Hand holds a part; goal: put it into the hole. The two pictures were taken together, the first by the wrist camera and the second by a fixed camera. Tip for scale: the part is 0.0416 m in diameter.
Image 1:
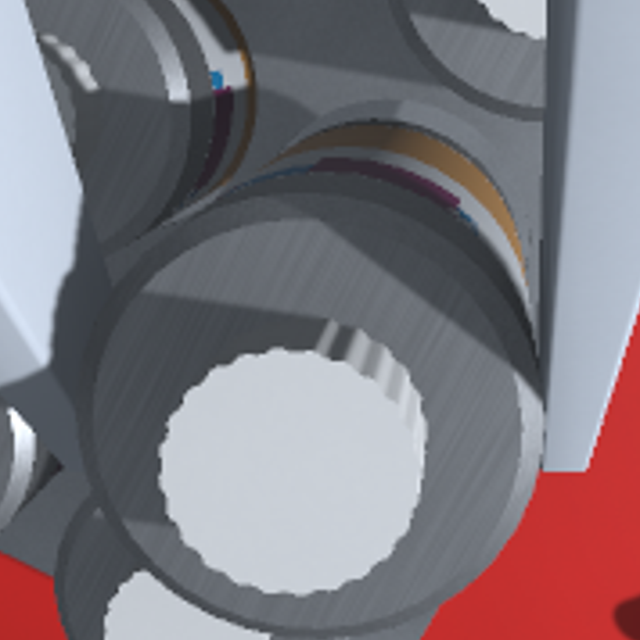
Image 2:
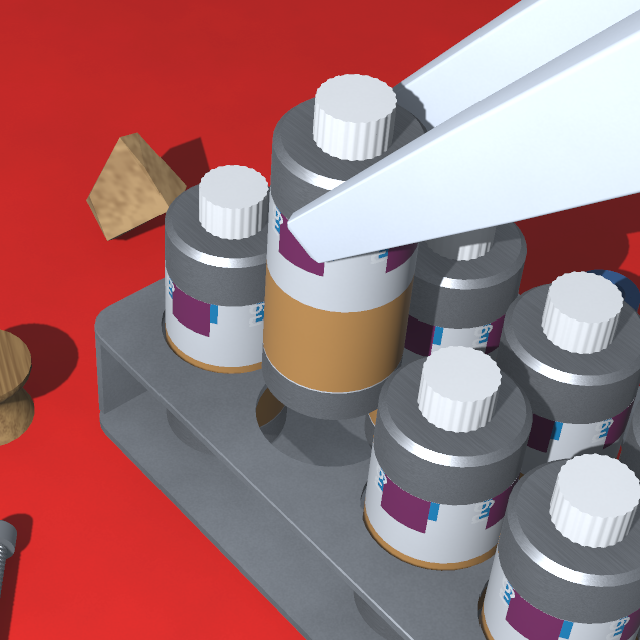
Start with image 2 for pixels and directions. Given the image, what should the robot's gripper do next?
It's lined up and straight, so guide it straight in.

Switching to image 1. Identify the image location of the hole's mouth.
(391, 239)

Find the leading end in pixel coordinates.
(380, 259)

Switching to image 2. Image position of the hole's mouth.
(327, 411)

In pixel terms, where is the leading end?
(330, 372)

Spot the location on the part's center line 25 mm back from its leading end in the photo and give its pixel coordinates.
(335, 313)

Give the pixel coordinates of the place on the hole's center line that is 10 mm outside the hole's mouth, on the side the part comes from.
(329, 389)

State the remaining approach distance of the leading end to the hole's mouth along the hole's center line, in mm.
17.0 mm

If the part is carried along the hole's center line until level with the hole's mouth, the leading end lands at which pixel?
(326, 410)

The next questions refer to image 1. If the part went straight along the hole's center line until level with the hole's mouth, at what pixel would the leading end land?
(388, 241)
